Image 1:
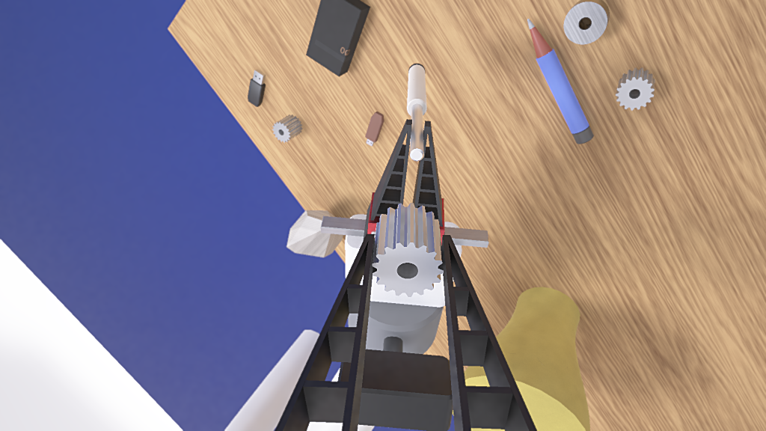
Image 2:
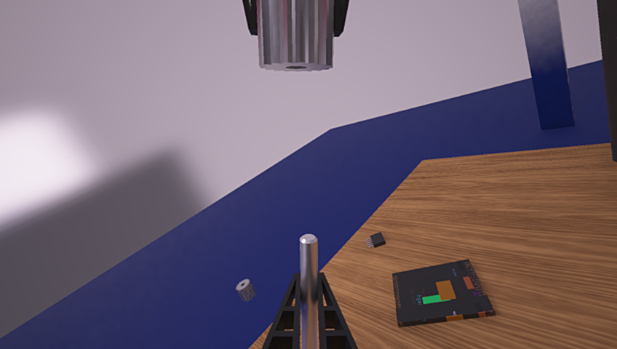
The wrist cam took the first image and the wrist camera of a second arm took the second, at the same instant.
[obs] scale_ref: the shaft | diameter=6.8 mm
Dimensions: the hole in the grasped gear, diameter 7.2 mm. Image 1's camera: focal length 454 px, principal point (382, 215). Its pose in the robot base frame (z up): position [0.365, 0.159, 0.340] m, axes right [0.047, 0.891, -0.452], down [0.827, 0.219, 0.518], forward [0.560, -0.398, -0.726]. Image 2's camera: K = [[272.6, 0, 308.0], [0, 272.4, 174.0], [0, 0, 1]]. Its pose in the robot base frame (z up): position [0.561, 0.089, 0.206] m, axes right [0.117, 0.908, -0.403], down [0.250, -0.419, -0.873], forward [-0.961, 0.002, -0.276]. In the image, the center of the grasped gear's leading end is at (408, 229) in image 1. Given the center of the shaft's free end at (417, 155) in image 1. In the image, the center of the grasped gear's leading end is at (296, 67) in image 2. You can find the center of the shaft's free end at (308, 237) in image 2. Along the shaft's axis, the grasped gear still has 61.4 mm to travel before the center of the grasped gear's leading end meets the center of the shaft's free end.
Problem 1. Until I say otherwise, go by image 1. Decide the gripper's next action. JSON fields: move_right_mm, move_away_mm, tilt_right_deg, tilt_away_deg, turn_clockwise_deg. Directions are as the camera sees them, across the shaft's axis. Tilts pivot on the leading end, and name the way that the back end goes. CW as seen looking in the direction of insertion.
{"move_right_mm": 3.5, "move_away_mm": -0.1, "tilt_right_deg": 0, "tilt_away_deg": 0, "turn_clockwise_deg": 0}

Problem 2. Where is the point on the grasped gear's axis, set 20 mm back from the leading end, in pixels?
(407, 263)

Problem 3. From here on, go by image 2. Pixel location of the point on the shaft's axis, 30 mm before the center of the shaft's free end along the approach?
(307, 161)

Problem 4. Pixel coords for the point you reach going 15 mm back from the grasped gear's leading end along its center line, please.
(295, 16)

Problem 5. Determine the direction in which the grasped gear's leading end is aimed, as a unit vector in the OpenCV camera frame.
[0.00, 0.97, 0.25]

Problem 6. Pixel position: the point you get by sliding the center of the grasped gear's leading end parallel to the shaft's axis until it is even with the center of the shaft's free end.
(299, 237)

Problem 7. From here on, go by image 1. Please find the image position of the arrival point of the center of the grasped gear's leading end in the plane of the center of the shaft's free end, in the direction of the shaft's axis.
(409, 155)
